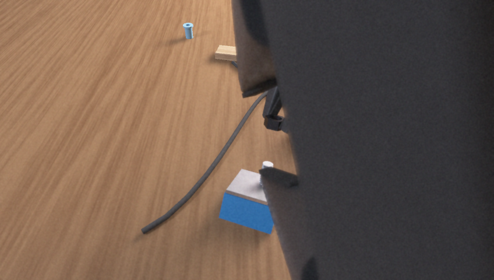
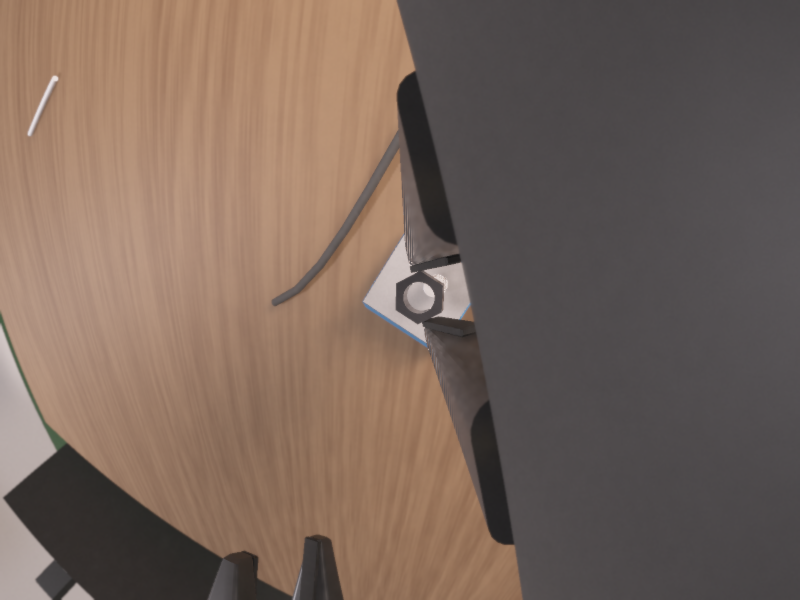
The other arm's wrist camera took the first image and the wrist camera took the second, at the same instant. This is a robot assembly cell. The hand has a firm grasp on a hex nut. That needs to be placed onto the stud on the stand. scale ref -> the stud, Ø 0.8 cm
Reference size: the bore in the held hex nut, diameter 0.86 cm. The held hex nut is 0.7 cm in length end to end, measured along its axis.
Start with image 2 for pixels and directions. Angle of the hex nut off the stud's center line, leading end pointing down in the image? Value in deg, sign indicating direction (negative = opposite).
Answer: 0

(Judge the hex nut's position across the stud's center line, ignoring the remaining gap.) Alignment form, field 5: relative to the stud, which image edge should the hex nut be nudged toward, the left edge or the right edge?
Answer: Right edge

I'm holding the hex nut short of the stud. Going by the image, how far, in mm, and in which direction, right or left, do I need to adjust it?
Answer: 0.8 mm, right
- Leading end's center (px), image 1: [274, 127]
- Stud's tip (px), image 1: [268, 163]
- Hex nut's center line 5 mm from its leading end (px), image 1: [275, 120]
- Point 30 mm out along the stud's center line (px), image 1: [275, 124]
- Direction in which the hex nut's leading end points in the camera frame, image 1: [-0.14, 0.91, 0.39]
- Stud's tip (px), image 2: [434, 287]
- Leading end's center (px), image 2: [421, 295]
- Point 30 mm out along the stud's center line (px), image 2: [423, 294]
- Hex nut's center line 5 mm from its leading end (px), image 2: [419, 297]
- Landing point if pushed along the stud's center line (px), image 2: [431, 288]
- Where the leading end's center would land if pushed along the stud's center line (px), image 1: [267, 164]

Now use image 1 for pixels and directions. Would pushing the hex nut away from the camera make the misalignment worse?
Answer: No
